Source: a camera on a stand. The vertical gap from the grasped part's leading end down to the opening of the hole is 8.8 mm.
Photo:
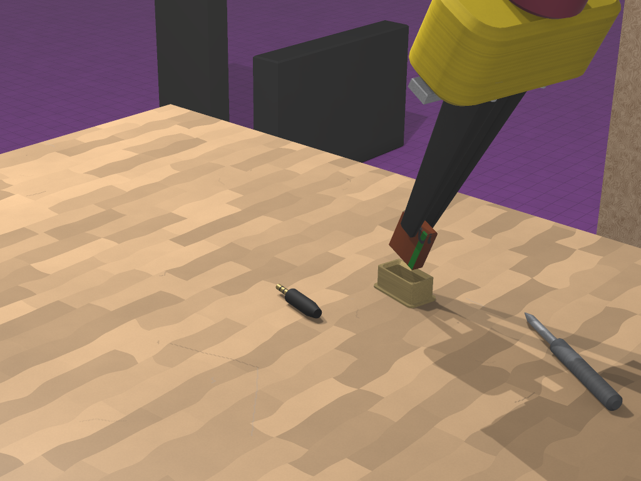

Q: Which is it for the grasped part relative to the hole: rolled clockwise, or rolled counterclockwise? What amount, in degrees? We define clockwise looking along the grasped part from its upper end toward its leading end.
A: counterclockwise, 2 degrees
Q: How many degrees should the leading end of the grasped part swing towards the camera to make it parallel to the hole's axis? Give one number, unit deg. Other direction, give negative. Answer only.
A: +13
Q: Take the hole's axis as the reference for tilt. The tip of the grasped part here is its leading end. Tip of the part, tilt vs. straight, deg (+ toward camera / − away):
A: -13°
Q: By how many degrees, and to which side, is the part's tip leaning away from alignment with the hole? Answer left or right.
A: 17 degrees, left
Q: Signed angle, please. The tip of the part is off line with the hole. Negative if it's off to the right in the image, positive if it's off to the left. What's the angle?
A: 17°
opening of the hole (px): (405, 271)
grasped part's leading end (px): (405, 256)
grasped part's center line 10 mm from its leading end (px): (410, 243)
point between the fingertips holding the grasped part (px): (414, 229)
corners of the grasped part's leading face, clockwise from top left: (389, 245), (398, 243), (420, 267), (411, 270)
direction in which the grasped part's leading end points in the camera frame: [-0.29, 0.75, 0.60]
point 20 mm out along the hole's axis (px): (407, 239)
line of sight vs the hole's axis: 64 degrees
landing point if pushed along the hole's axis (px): (404, 270)
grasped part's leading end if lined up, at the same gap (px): (406, 257)
